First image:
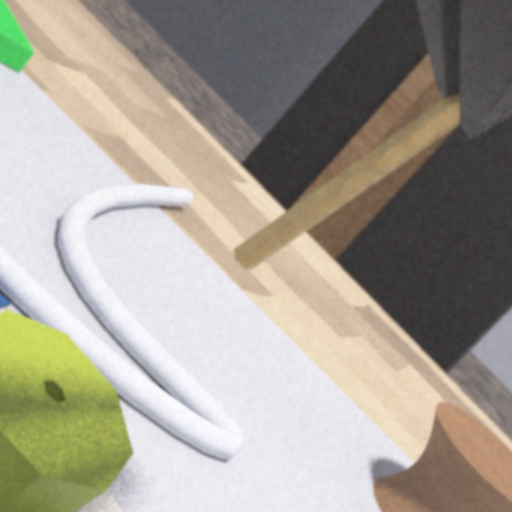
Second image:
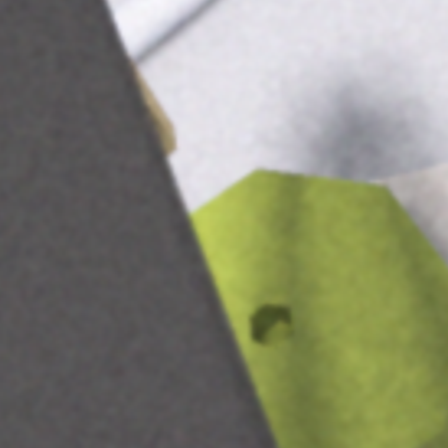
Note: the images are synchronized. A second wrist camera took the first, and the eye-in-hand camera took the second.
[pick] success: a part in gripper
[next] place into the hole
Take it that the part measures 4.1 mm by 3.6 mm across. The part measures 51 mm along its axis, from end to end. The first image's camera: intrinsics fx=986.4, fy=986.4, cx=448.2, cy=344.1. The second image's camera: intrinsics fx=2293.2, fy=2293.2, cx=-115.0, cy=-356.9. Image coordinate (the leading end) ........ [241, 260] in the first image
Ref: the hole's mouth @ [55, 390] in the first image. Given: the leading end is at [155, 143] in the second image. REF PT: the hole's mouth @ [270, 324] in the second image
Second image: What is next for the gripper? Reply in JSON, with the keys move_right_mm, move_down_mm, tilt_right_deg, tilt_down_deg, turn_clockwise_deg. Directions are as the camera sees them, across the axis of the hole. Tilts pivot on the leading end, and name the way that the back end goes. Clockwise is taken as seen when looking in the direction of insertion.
{"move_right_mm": -0.1, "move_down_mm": 0.0, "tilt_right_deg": 0, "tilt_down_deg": 0, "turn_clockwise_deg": 0}
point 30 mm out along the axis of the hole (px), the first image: [198, 289]
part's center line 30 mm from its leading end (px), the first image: [401, 146]
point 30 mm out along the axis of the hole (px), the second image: [182, 188]
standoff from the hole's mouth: 38 mm
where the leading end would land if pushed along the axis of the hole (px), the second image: [271, 323]
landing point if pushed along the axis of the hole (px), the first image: [55, 391]
